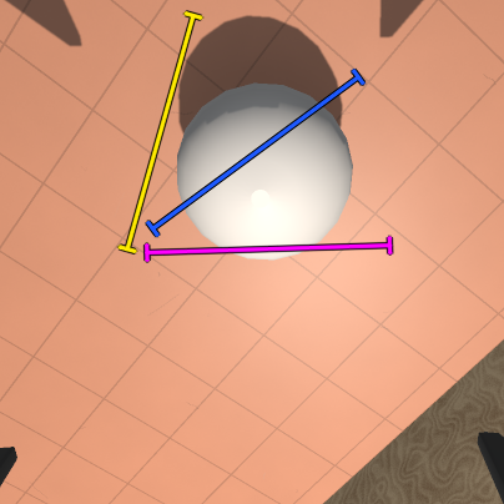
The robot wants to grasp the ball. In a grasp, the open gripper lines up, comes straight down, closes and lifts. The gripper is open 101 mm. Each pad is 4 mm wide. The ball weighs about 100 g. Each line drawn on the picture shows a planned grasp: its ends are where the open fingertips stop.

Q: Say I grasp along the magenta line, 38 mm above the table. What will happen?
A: It slips out as the fingers close.
